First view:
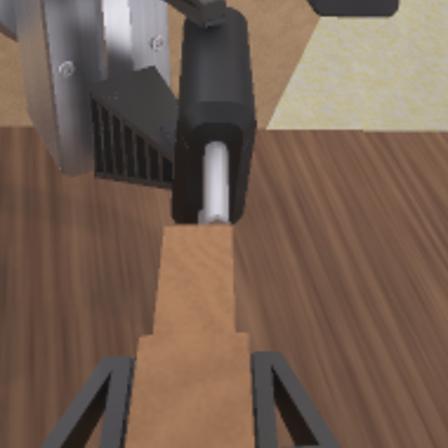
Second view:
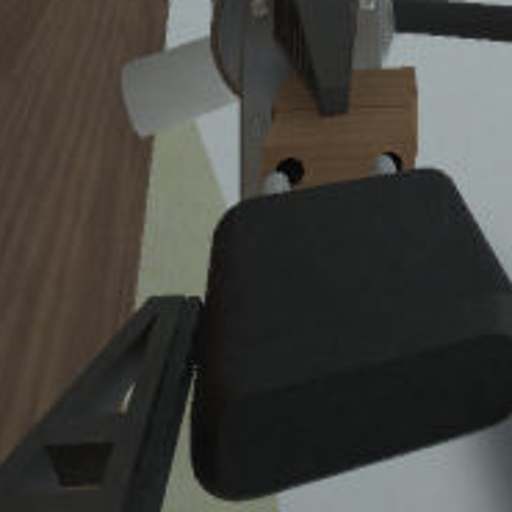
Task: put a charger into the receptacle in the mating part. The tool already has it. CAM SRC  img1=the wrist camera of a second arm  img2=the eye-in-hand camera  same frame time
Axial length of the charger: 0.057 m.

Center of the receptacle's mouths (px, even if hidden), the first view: (195, 297)
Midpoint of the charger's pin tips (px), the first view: (212, 261)
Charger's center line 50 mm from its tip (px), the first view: (211, 77)
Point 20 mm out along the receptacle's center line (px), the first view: (198, 209)
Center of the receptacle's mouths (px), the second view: (339, 169)
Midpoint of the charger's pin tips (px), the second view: (329, 174)
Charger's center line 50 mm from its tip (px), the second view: (369, 365)
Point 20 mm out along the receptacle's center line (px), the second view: (331, 221)
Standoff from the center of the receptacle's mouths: 8.6 mm
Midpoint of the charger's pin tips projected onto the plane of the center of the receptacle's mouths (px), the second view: (333, 155)
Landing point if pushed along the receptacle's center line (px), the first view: (212, 303)
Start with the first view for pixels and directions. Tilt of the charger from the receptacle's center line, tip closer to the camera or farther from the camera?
Farther
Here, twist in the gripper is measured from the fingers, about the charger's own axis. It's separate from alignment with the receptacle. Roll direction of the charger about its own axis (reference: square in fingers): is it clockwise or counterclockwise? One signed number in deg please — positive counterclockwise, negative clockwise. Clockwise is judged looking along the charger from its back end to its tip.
5
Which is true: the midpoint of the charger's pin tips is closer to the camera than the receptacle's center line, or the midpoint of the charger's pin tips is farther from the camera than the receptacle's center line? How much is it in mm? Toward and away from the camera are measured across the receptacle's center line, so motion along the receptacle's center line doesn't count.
Farther, 1.3 mm
